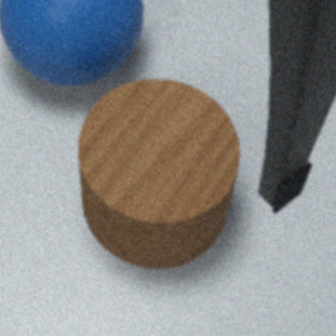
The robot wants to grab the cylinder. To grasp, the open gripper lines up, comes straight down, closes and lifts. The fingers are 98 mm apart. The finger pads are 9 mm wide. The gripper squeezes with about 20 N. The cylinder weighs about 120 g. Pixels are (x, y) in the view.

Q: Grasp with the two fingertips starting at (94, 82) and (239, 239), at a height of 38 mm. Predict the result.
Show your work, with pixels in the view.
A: Way in: clear.
The fingers overlap it by 13 mm from their tips.
Width at the pads: 68 mm
Once gripped, the pads press on it head-on.
Weight: about 120 g
Center of mass: (156, 173), 3 mm horizontally from the middle of where it's gripped
The pads can hold that.
Answer: It's held firmly, and lifts cleanly.
